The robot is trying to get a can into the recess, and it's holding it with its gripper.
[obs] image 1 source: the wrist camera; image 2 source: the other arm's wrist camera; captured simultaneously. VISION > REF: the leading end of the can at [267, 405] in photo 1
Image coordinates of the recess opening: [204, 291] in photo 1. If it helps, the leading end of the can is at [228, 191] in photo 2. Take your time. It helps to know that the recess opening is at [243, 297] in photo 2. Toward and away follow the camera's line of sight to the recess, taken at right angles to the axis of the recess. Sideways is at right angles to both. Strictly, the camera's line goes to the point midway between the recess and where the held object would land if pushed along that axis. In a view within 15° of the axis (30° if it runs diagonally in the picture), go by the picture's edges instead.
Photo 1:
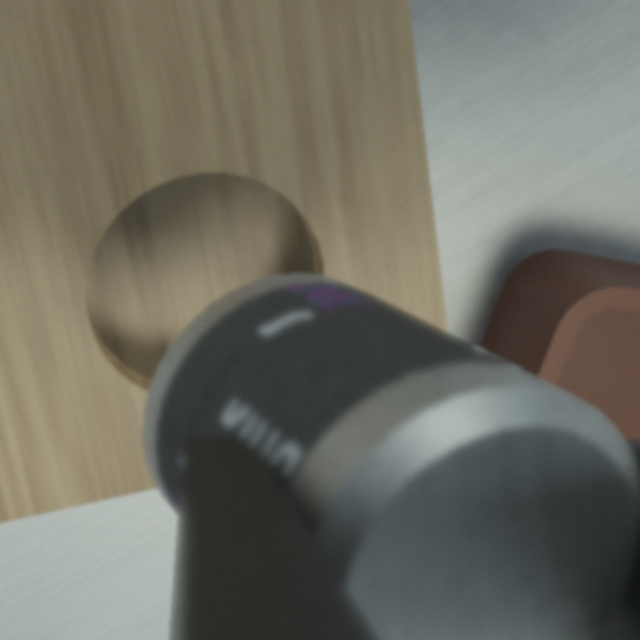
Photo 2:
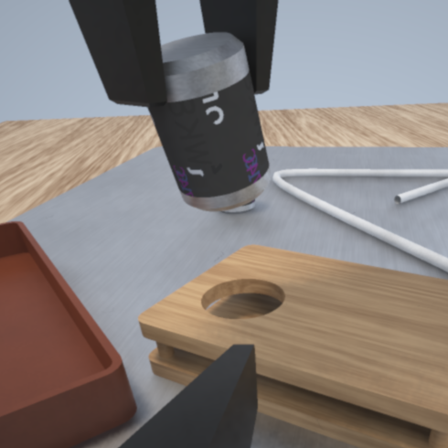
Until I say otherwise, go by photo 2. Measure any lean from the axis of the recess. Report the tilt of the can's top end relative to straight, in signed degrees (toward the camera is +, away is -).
+10°

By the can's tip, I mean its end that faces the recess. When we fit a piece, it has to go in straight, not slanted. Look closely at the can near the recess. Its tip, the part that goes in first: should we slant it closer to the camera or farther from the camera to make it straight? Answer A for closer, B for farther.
A
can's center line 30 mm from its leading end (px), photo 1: [456, 548]
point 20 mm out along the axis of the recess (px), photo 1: [234, 347]
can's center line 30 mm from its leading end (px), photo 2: [192, 69]
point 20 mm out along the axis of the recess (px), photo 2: [237, 238]
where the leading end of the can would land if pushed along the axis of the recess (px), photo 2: [239, 297]
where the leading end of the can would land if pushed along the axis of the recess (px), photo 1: [210, 298]
